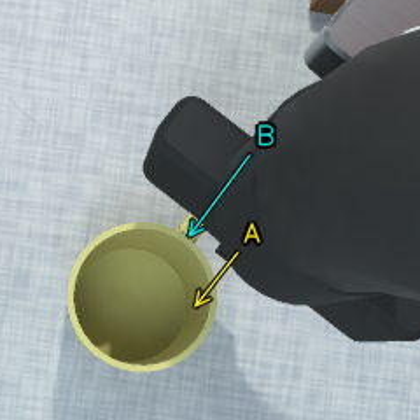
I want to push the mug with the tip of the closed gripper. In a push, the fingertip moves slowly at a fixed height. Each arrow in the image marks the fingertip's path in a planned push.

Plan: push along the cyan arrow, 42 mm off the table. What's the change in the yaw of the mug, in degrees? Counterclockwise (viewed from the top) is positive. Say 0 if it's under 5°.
0
